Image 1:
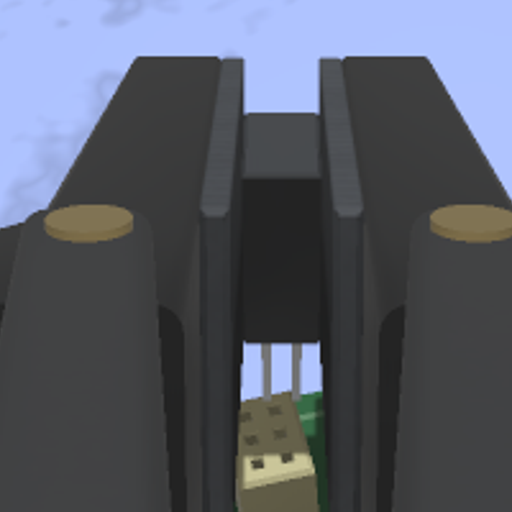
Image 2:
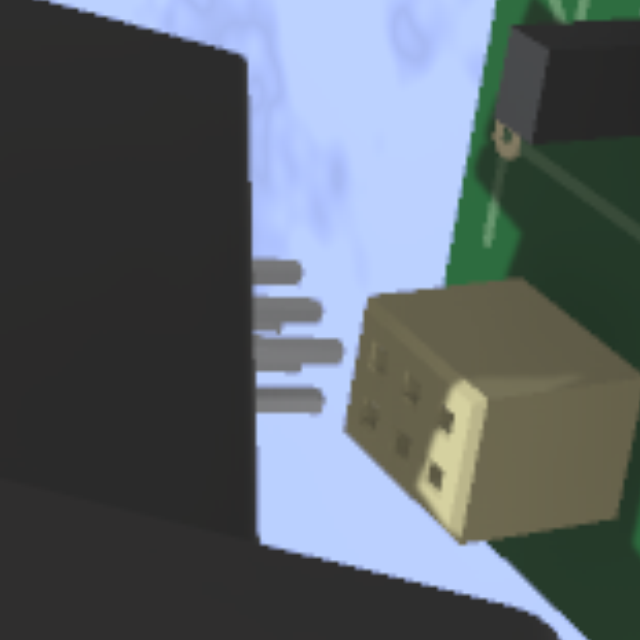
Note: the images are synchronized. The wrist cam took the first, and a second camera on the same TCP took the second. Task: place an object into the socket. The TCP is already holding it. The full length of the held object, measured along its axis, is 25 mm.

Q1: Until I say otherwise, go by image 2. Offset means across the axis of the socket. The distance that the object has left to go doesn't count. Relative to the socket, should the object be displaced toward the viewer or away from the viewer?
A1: Toward the viewer
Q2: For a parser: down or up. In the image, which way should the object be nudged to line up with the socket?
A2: down
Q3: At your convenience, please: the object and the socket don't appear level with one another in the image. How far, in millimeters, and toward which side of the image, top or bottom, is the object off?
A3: Toward the top, 3.8 mm
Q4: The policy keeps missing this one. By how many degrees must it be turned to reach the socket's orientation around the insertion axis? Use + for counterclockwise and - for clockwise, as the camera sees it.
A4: 12.1°
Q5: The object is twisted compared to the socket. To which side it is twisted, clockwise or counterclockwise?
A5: Clockwise
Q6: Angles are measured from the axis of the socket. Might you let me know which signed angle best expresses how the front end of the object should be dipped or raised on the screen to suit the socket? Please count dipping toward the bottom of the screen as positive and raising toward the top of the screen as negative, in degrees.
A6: -8.1°
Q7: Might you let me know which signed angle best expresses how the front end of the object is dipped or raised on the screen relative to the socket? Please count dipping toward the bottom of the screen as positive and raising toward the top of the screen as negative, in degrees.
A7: +8.1°
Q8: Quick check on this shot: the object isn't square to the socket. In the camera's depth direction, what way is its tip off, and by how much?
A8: Toward the camera, 3.3°
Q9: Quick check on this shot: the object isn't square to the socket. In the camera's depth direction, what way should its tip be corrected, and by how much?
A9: Away from the camera, 3.3°
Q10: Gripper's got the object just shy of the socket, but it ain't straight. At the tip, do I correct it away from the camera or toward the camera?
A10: Away
